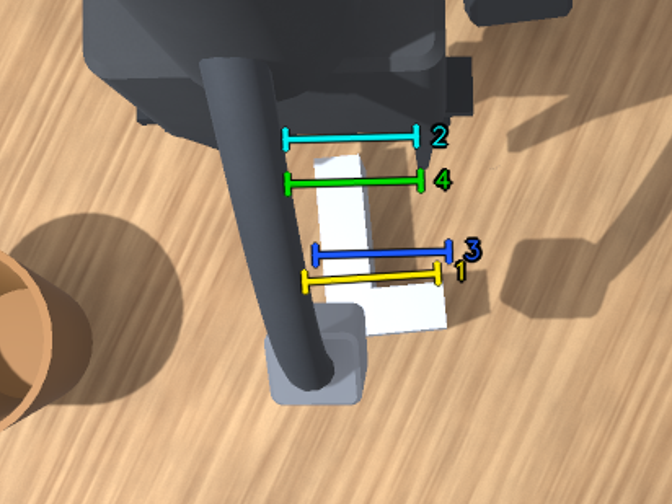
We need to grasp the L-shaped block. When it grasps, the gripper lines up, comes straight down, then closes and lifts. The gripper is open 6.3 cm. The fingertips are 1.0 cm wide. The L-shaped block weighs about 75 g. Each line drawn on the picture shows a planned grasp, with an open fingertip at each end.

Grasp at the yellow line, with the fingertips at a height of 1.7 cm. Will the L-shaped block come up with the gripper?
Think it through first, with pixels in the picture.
Open fingertips: [304, 282] and [437, 273]
Way in: clear.
The fingers overlap it by 1.7 cm from their tips.
Width at the pads: 2.0 cm
Once gripped, the pads press on it head-on.
Weight: about 75 g
Center of mass: [366, 267], 1.0 cm horizontally from the middle of where it's gripped
The pads can hold that.
Answer: Yes
